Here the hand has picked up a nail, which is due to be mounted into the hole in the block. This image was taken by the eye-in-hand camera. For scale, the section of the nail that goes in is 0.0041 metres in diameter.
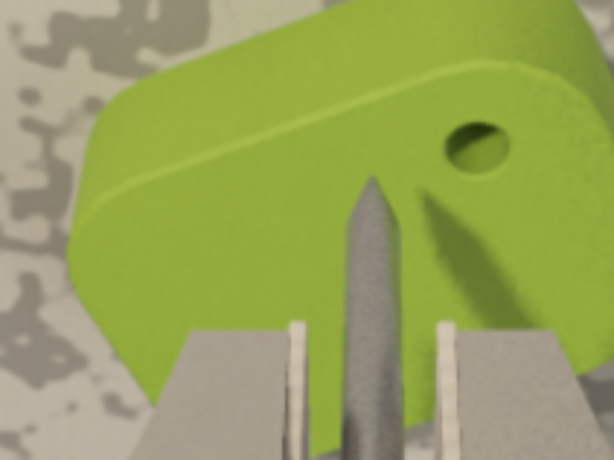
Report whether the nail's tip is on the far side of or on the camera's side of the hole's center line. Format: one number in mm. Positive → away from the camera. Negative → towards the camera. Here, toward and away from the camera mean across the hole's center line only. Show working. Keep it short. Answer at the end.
Tip at (372, 178), hole at (477, 151)
Gap along the axis ≈ 8.0 mm
Pushed straight in, it lands at (372, 115)
Its miss has a component of 39.8 px towards the camera
Scale that way ≈ 10.5 px/mm
Offset = 39.8 / 10.5 = 3.8 mm
So: -3.8

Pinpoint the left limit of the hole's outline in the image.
(445, 152)

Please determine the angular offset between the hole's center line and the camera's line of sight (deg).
36 degrees

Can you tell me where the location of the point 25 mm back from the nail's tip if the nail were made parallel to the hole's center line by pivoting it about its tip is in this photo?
(372, 413)
